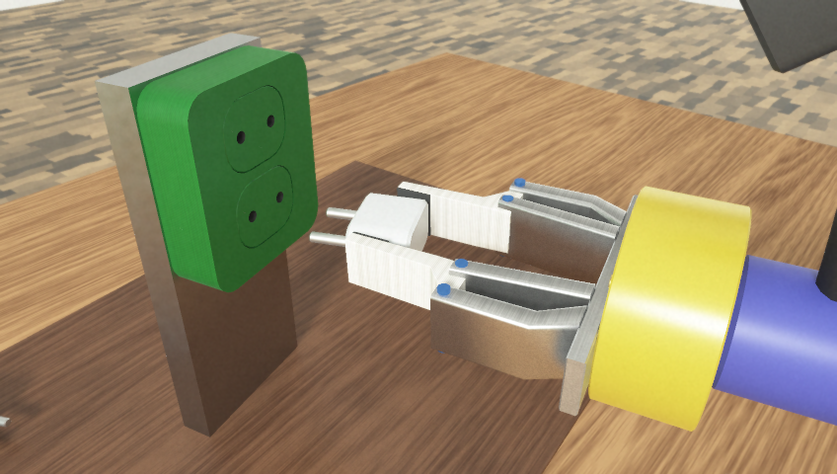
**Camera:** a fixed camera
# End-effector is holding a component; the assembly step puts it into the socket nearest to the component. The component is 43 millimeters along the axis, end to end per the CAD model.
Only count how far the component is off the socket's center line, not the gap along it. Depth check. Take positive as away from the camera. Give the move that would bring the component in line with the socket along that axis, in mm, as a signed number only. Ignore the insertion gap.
-1

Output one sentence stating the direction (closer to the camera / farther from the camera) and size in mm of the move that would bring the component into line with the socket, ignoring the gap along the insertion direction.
Move it 1 mm closer to the camera.

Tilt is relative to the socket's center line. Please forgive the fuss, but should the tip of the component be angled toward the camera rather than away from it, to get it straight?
No

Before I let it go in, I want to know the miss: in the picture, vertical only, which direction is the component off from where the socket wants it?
Down

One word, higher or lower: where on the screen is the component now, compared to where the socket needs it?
lower

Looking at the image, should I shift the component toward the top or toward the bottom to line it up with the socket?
Shift it toward the top of the image.

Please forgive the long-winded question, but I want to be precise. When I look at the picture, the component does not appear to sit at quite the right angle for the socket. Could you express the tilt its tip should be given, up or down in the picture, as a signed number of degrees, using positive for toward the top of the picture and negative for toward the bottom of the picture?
+7°

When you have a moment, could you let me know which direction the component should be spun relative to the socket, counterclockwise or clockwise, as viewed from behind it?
Clockwise

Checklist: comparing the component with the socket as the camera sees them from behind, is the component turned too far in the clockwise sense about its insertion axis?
No

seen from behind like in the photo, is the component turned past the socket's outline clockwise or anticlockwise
anticlockwise
